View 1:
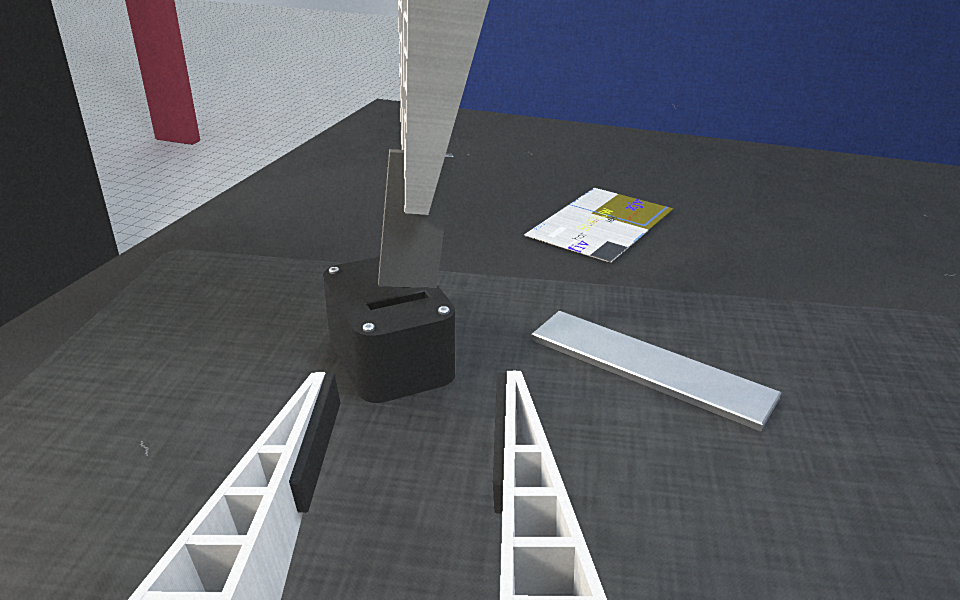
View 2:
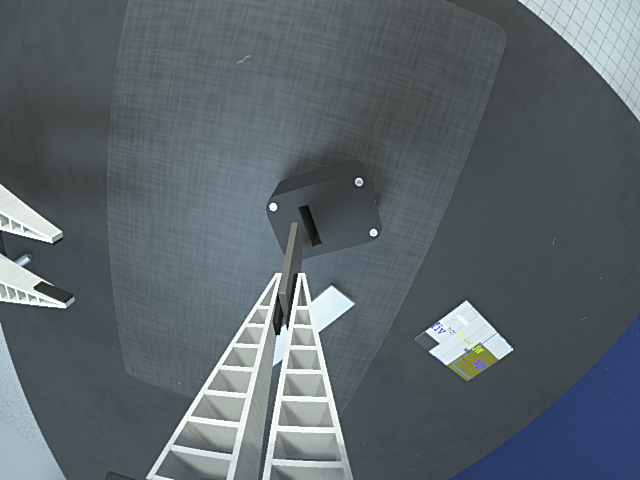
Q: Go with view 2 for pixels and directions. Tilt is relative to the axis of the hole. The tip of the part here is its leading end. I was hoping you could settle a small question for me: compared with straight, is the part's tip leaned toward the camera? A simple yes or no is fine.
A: Yes

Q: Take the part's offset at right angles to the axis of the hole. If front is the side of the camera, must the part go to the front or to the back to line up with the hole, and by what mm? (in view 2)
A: To the front, 5.0 mm.

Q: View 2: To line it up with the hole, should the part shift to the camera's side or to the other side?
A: the camera's side

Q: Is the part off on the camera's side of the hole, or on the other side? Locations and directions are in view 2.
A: the other side

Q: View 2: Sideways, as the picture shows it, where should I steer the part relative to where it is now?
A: Further right

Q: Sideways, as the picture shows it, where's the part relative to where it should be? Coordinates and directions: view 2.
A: Too far left

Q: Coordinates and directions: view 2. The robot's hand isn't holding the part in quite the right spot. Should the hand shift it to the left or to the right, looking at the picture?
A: It should shift it to the right.

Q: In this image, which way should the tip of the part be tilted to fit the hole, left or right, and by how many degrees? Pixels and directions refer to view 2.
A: Right, 3.0 degrees

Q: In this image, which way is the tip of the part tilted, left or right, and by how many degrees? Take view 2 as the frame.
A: Left, 3.0 degrees

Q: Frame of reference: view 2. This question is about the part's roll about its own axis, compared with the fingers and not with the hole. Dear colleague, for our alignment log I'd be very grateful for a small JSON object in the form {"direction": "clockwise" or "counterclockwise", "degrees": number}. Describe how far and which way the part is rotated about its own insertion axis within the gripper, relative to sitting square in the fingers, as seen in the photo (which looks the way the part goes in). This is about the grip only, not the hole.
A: {"direction": "counterclockwise", "degrees": 2.2}

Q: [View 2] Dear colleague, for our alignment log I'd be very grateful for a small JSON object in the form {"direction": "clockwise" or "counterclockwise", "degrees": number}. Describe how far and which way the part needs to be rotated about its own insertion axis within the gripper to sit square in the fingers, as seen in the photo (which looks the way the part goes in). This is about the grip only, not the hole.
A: {"direction": "clockwise", "degrees": 2.2}

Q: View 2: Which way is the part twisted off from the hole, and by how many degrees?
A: Clockwise, 13.3°
